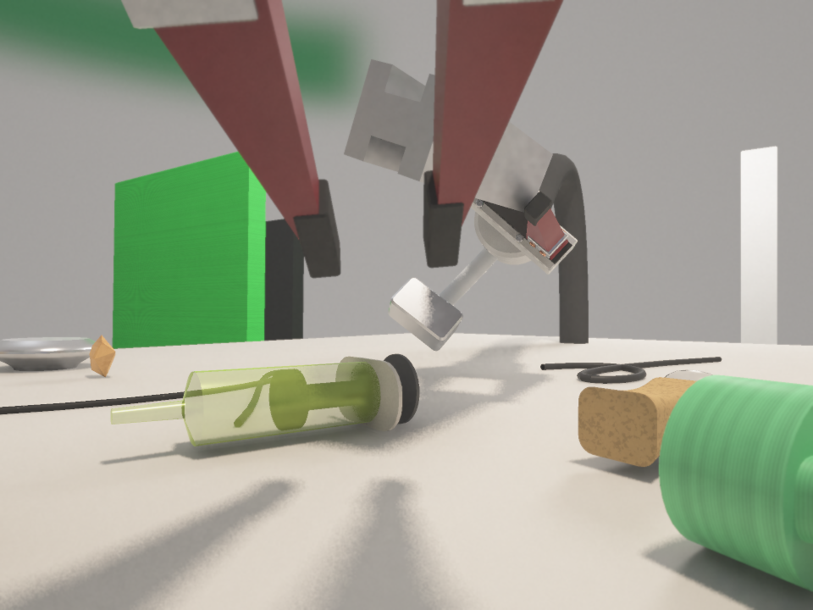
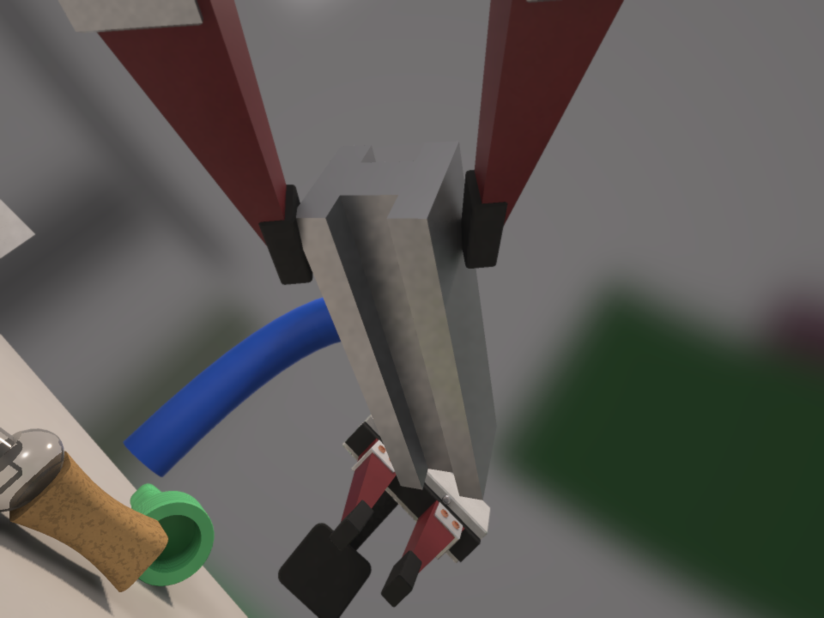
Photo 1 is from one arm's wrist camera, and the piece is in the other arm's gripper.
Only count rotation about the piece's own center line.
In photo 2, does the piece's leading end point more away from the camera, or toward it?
away
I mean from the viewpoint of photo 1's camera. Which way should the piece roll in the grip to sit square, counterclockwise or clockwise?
clockwise
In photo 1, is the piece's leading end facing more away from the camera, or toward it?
toward
